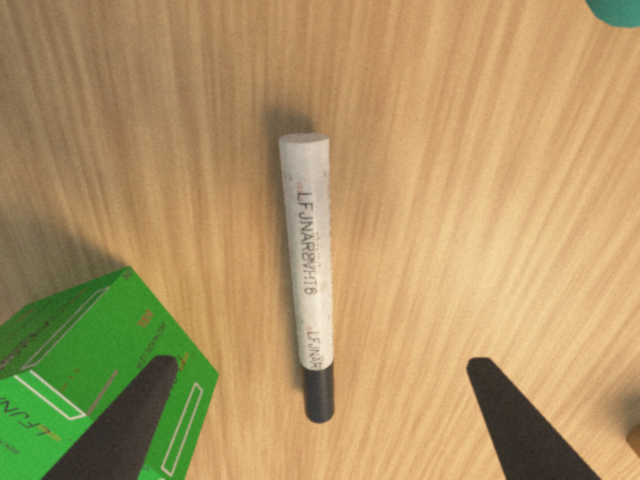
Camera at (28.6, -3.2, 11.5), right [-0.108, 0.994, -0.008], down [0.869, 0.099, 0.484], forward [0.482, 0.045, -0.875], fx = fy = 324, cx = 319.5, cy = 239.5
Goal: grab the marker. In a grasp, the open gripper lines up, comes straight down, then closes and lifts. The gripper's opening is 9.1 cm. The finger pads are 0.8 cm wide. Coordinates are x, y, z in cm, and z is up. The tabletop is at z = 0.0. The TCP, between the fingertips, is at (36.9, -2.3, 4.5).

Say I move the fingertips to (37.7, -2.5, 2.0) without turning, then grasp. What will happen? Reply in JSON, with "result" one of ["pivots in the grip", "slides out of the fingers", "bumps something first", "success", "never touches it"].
{"result": "never touches it"}

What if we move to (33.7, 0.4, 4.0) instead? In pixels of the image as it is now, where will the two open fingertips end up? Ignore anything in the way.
(269, 278) and (590, 279)

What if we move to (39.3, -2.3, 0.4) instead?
(217, 324) and (415, 325)

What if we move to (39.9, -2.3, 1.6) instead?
(210, 355) and (418, 356)

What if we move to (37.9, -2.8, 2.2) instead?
(188, 331) and (422, 332)

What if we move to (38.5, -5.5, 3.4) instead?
(105, 361) and (355, 363)

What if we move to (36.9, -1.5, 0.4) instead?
(232, 286) and (446, 287)

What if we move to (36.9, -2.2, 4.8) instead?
(175, 372) and (473, 374)
